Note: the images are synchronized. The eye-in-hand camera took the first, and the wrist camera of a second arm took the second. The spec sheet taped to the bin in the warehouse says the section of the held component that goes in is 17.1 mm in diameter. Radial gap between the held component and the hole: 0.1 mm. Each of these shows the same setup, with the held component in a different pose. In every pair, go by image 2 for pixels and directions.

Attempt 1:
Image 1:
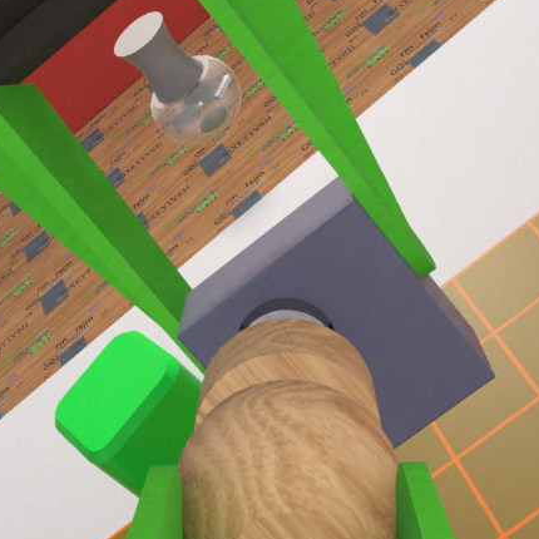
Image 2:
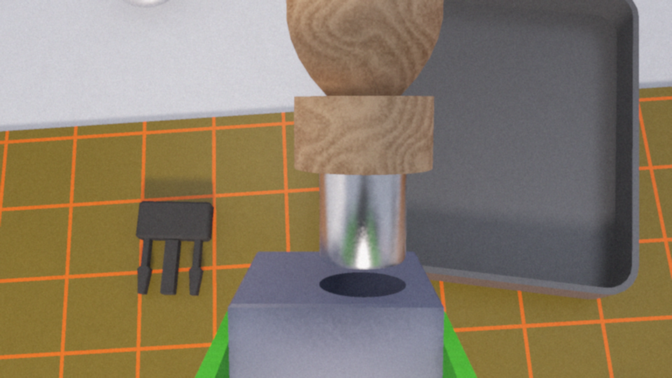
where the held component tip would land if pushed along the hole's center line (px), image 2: [362, 283]

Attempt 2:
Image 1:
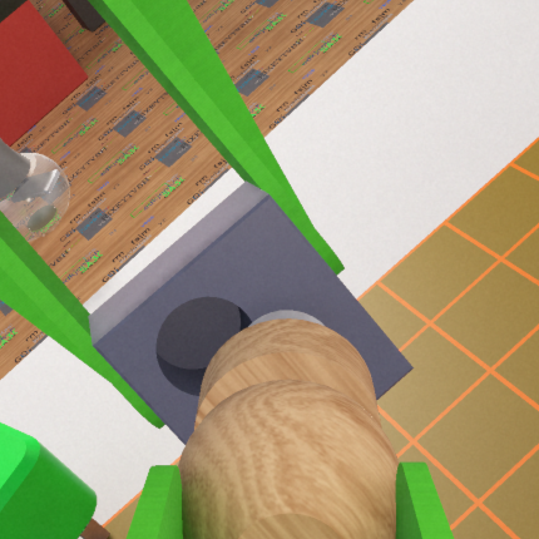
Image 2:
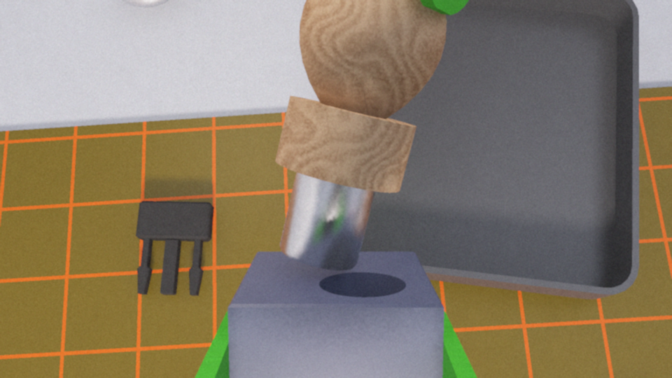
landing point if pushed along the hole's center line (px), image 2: [317, 271]

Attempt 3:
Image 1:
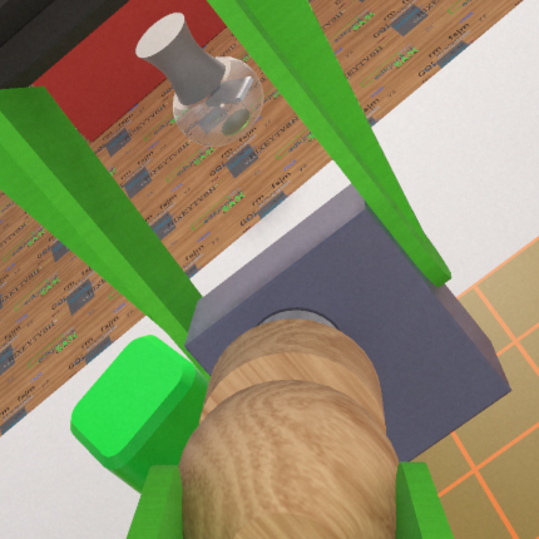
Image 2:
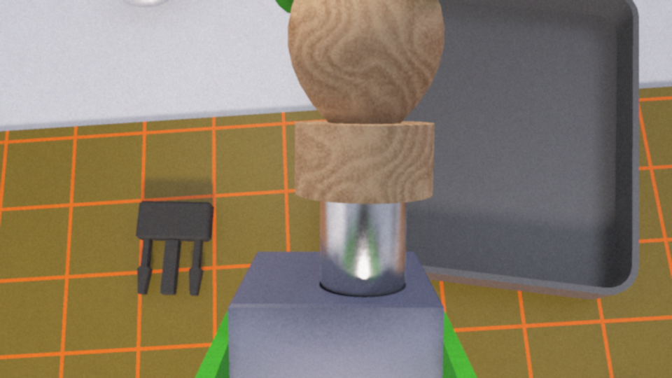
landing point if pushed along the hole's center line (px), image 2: [362, 283]

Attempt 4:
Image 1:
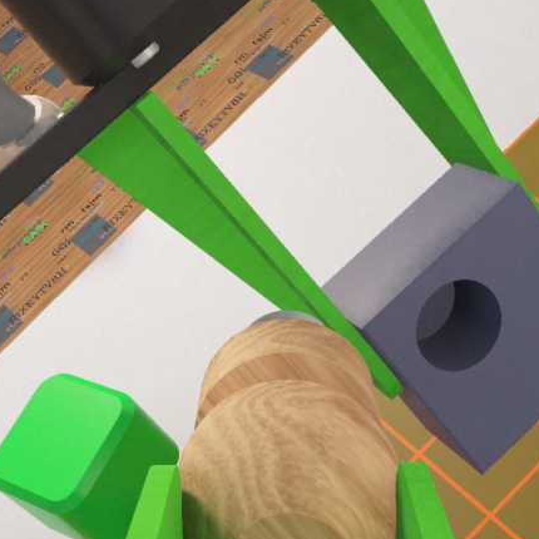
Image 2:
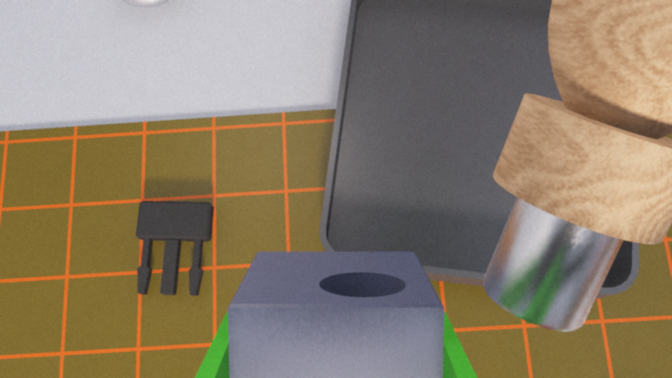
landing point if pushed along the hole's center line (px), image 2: [530, 319]

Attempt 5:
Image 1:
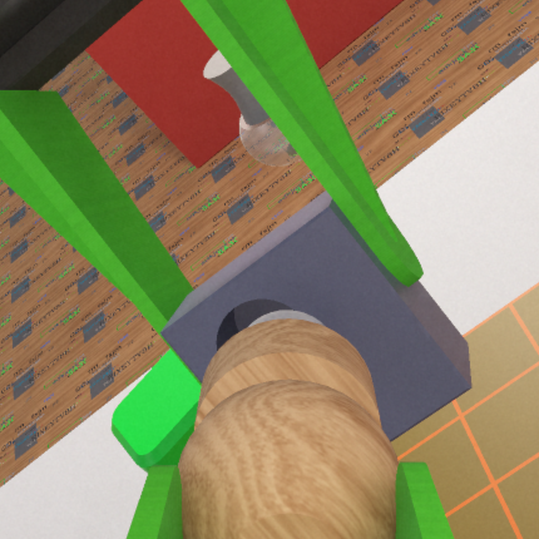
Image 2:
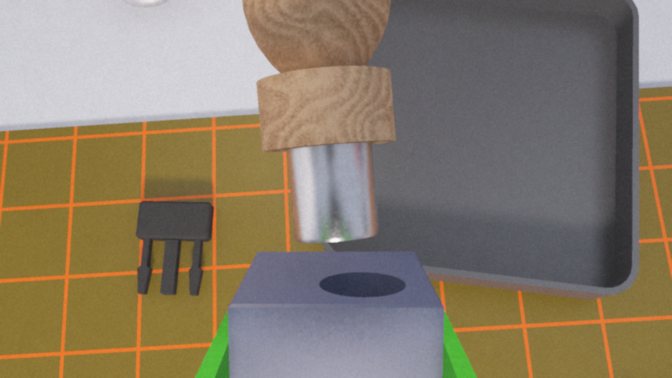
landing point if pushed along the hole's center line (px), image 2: [337, 281]

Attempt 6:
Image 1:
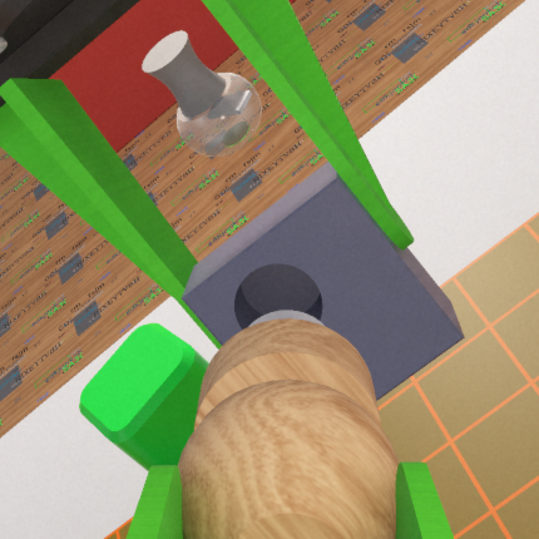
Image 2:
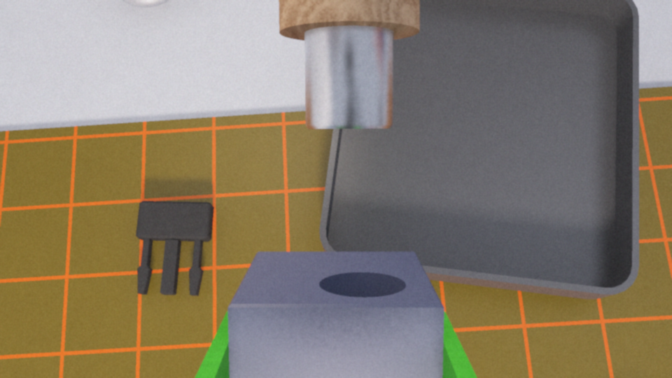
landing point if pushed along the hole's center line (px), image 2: [349, 282]
